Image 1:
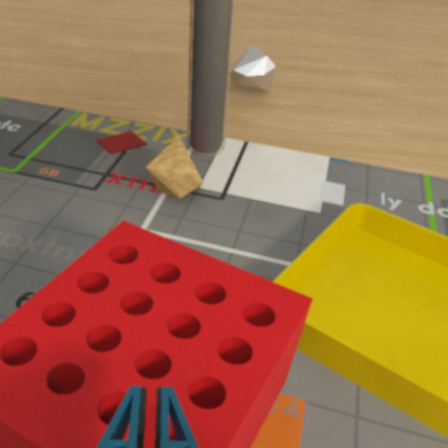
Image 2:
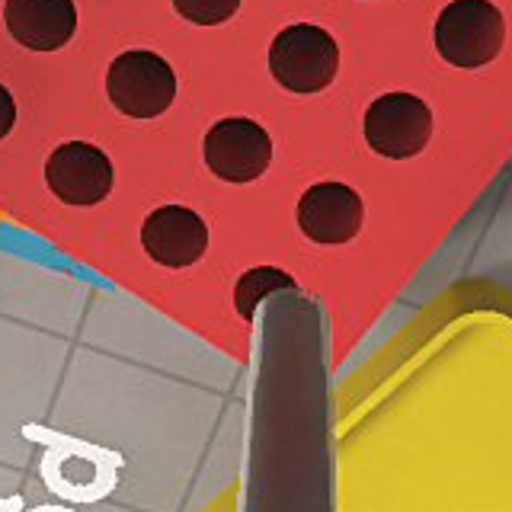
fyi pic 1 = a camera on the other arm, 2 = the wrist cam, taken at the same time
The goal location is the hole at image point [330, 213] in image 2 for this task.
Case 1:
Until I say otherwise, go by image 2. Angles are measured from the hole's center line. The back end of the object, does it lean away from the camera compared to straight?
No
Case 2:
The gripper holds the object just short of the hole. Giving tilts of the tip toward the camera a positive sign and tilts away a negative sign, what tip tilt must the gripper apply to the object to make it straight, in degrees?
+3°
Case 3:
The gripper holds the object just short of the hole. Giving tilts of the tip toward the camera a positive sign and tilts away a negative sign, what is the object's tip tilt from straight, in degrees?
-3°
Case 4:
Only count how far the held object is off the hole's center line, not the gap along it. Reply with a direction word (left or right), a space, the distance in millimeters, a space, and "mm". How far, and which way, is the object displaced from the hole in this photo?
left 5.3 mm
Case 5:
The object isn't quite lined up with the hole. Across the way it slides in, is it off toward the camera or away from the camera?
toward
